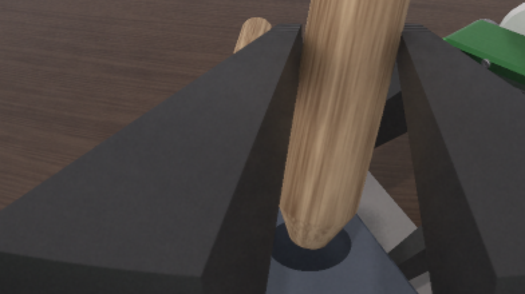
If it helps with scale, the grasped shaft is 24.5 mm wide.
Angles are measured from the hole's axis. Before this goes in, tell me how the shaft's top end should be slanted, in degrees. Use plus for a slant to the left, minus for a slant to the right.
+9.3°
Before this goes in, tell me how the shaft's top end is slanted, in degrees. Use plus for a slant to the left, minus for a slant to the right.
-9.3°
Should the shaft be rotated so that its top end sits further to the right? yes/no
no
